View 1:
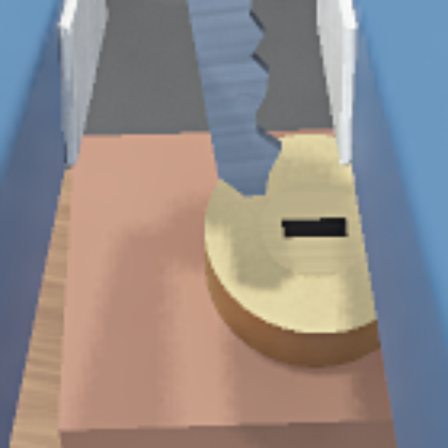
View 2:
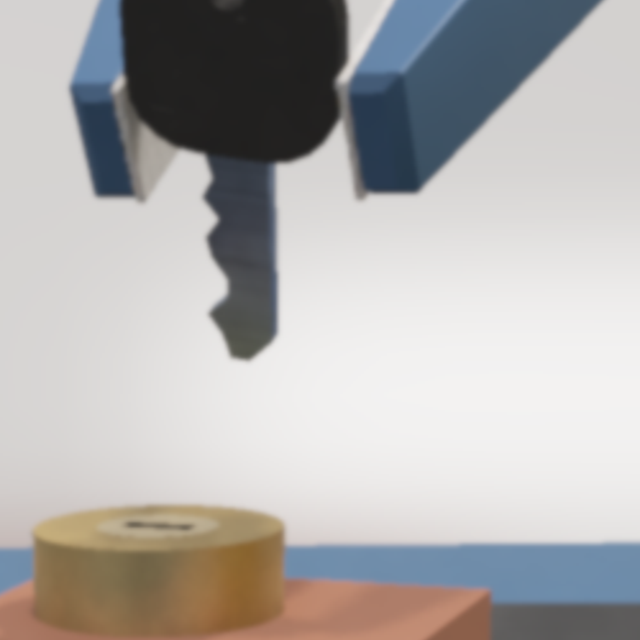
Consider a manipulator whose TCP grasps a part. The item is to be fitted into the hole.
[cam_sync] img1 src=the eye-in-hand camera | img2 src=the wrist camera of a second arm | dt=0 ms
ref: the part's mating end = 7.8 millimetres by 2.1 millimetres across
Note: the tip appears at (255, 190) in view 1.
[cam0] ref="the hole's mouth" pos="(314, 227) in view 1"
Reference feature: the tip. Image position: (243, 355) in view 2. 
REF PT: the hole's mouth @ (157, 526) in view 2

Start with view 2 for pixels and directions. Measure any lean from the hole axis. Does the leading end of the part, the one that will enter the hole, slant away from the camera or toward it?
away
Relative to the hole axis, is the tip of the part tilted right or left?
right
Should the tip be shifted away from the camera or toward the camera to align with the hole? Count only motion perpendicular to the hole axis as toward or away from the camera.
toward
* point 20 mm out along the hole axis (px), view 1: (323, 141)
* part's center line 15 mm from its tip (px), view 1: (236, 74)
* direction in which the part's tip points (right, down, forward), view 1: [0.15, 0.93, 0.34]
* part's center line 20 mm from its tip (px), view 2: (238, 196)
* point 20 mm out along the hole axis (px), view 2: (156, 346)
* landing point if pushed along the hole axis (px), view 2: (243, 521)
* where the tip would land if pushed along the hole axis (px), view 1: (252, 268)
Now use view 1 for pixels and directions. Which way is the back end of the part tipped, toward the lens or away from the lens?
Away from the lens
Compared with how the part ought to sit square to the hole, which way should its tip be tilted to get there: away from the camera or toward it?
Away from the camera
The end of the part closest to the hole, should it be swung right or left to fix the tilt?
It should be swung left.
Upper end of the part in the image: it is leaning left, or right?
left
